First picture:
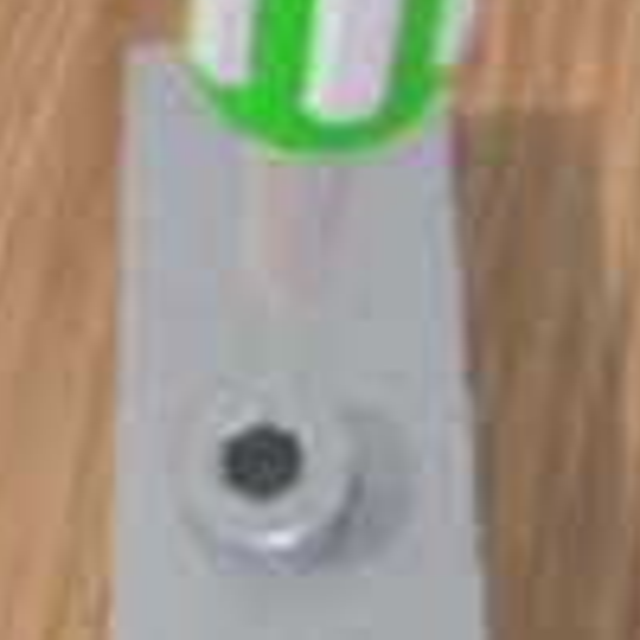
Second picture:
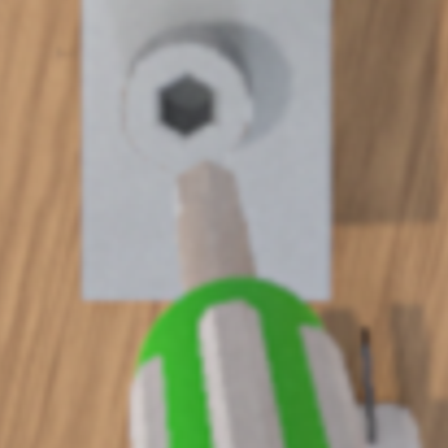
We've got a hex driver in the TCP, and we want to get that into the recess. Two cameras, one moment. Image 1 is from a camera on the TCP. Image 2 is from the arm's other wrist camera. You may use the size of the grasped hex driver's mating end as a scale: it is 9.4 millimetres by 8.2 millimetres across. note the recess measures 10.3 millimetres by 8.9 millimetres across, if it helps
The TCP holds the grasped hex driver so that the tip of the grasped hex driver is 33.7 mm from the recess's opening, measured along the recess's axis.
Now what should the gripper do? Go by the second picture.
Swing the hex driver's tail end 8° left, pivoting on its tip. Move the hex driver 4.6 mm left and 3.4 mm away from the camera. Then slide it straight in.
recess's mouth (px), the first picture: (262, 456)
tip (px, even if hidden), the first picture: (285, 281)
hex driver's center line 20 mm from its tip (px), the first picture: (299, 178)
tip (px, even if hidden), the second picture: (205, 189)
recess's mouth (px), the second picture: (185, 109)
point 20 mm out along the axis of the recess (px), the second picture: (176, 164)
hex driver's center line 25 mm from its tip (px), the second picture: (221, 289)
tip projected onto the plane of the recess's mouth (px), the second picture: (216, 92)
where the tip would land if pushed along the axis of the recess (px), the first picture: (307, 432)

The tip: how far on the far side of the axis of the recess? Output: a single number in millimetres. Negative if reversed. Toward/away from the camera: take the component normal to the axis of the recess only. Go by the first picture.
2.0
